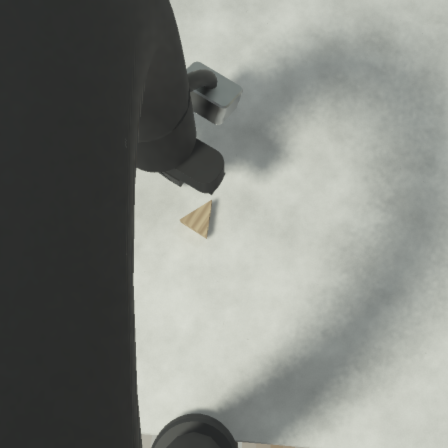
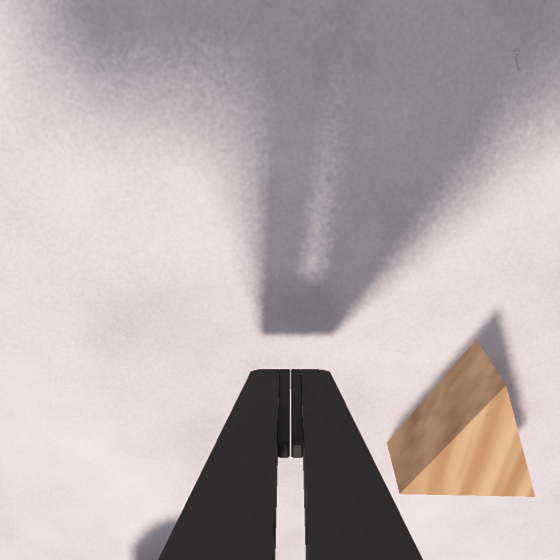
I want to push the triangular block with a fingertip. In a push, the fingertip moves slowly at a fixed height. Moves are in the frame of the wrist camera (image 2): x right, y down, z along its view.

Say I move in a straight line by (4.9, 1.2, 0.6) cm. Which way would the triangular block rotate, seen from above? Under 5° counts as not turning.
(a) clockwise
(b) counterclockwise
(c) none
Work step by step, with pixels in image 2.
The push goes from (290, 375) to (488, 419).
In image 2, it goes mostly right.
The center of mass is at (466, 436). Projected to the push's height, it's at (468, 441).
The push's line passes above the center of mass.
Pushing right, above the center of mass, turns it clockwise.
Answer: a

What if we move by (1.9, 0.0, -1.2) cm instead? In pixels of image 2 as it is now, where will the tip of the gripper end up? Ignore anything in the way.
(381, 388)

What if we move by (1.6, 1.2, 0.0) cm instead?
(360, 424)
